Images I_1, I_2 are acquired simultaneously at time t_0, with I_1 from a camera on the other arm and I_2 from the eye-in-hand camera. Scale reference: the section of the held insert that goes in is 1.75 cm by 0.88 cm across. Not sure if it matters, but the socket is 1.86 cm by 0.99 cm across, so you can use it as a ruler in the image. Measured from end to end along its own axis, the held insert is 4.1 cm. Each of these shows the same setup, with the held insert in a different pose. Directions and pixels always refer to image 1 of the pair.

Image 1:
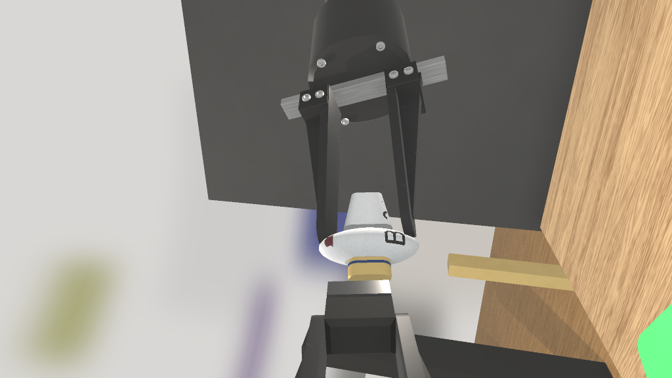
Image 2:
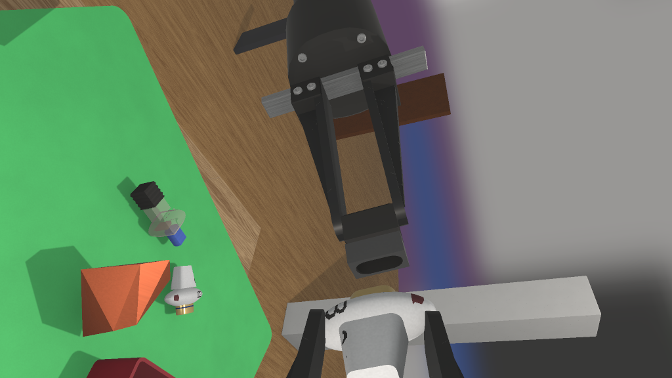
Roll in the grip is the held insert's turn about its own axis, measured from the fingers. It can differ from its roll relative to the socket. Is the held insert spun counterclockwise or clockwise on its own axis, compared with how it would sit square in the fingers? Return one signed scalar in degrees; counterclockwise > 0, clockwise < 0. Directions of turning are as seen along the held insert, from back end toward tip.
14

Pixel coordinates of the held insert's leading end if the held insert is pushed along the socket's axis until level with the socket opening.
(371, 296)

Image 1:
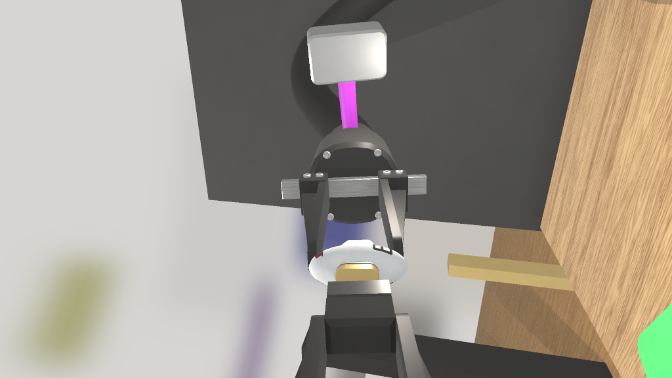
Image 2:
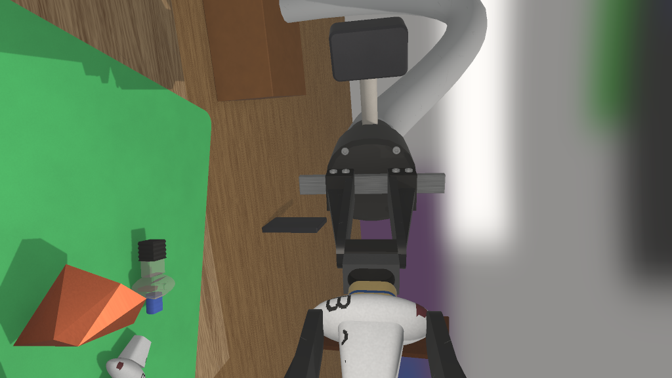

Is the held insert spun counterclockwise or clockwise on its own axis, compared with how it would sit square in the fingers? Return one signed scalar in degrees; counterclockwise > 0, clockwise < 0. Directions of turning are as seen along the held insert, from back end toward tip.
0

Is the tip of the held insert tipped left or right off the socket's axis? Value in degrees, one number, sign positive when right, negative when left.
-2

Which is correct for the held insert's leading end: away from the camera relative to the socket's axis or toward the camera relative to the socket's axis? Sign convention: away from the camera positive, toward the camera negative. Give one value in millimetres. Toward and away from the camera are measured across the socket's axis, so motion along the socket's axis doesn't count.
-1.7

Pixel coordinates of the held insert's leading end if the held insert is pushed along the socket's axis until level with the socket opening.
(357, 292)
